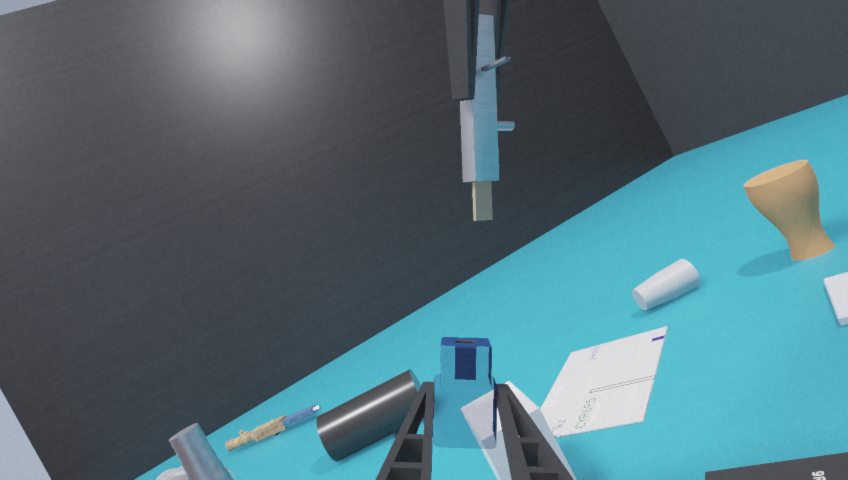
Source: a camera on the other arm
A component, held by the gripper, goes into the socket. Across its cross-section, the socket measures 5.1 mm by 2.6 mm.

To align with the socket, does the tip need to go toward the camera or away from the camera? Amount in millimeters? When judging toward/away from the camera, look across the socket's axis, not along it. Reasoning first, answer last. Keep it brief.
Tip at (482, 220), socket at (465, 341)
Gap along the axis ≈ 29.9 mm
Pushed straight in, it lands at (479, 346)
Its miss has a component of 4.2 px toward the camera
Scale that way ≈ 1.03 px/mm
Offset = 4.2 / 1.03 = 4.1 mm
Answer: Away, 4.1 mm
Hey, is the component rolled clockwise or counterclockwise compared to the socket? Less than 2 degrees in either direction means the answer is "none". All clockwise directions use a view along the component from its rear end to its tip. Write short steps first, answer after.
Across its tip, its midline runs from (474, 220) to (490, 219)
Matched to the socket, that would run from (472, 220) to (491, 219)
So it's rolled about 27° counterclockwise
Answer: Counterclockwise
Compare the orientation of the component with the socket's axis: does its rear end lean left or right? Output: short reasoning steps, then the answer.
Tip at (482, 220)
30 mm back along its center line: (477, 90)
If it were straight, that would be at (484, 89)
The difference has a component of 7.3 px left
At about 4.37 px/mm, that's 7.3 / 4.37 = 1.7 mm
Its rear end leans asin(1.7 / 30) = 3° that way, so its tip points right
Answer: Left
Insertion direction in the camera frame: [-0.01, 1.00, 0.06]
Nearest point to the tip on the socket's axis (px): (468, 219)
